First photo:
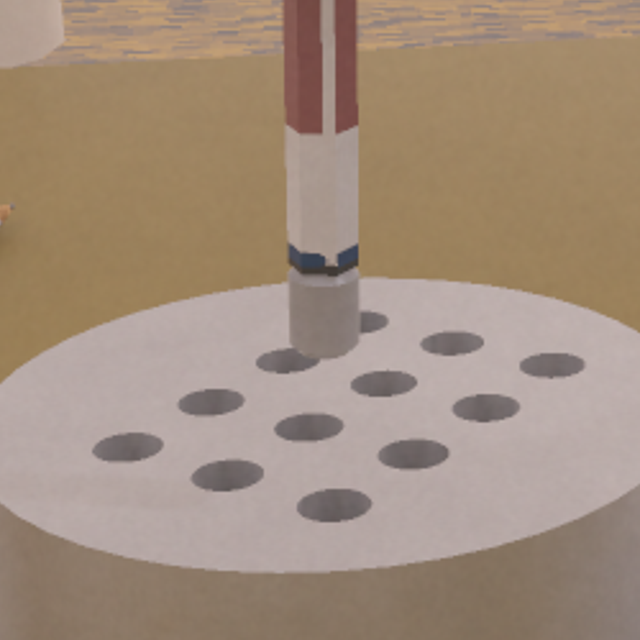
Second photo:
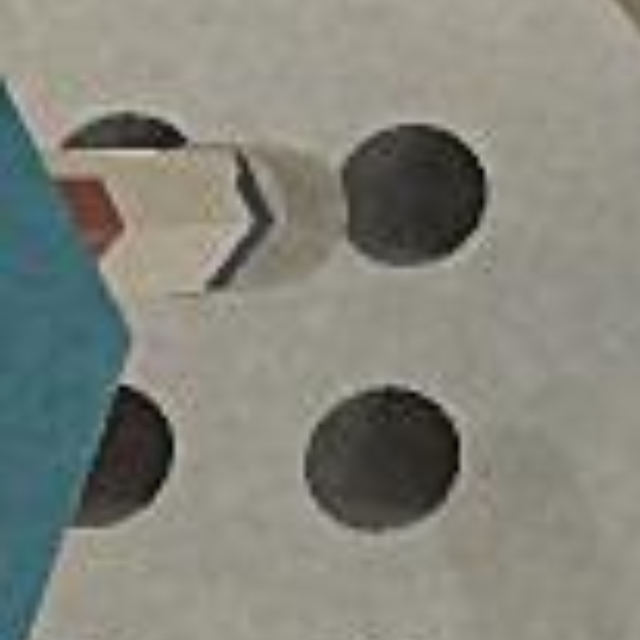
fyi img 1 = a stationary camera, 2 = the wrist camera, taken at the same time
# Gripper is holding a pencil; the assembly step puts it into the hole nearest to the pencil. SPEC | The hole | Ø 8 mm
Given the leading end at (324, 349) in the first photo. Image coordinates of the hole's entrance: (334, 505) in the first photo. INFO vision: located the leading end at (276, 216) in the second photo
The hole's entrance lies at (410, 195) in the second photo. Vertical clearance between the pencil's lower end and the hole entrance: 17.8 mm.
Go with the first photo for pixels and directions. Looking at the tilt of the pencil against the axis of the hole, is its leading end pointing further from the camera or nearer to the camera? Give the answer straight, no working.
Further
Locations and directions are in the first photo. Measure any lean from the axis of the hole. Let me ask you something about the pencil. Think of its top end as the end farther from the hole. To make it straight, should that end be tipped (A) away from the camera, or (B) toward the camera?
A
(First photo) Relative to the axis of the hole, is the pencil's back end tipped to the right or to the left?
Right
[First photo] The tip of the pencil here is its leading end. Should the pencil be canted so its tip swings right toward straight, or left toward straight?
Right
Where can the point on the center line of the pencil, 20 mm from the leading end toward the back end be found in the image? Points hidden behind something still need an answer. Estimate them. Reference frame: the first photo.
(322, 164)
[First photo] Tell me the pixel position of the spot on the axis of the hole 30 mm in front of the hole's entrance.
(317, 237)
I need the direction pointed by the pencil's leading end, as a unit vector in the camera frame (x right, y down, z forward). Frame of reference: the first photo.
[0.00, 0.92, 0.39]
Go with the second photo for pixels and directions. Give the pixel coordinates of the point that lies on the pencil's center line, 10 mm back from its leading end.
(185, 219)
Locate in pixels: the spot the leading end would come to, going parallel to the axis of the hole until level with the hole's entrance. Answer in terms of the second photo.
(410, 195)
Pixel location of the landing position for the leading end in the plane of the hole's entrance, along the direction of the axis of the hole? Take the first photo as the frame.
(334, 505)
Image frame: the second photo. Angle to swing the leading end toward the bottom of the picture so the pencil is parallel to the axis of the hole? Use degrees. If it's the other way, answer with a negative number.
-3
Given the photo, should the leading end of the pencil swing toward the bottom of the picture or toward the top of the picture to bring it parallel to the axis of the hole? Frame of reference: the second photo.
Up
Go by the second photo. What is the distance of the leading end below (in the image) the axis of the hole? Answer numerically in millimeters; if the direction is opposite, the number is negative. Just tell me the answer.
0.0
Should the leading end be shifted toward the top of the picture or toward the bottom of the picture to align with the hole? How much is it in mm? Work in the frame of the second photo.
0.0 mm
